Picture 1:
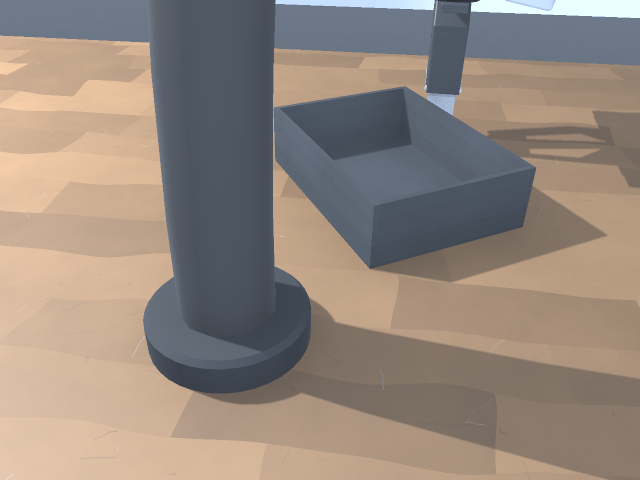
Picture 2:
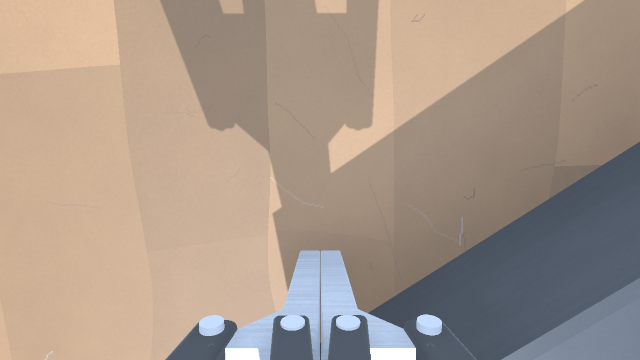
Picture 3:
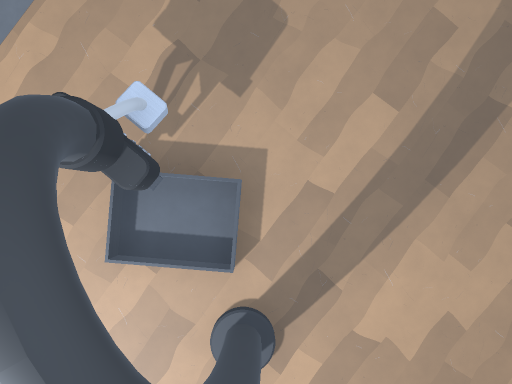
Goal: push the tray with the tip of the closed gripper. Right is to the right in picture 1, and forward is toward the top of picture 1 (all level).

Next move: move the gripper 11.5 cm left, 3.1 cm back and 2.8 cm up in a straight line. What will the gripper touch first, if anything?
The tray
